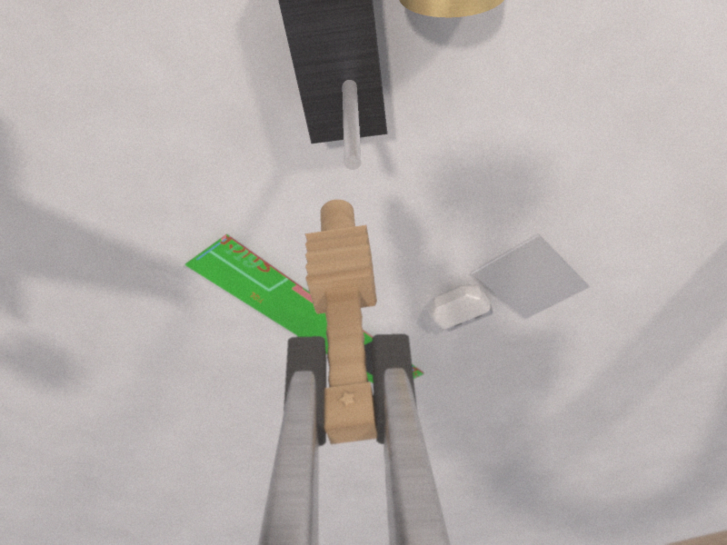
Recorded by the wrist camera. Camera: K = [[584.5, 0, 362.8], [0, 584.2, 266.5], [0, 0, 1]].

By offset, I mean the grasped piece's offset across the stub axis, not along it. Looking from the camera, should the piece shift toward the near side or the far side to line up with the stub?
Far side

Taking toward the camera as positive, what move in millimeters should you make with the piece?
-3.3 mm

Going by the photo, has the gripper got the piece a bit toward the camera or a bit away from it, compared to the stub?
A bit toward the camera, 3.3 mm.

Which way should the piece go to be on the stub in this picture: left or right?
right

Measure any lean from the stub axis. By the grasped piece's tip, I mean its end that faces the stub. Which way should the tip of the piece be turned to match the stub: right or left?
Right

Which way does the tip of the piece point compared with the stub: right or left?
Left
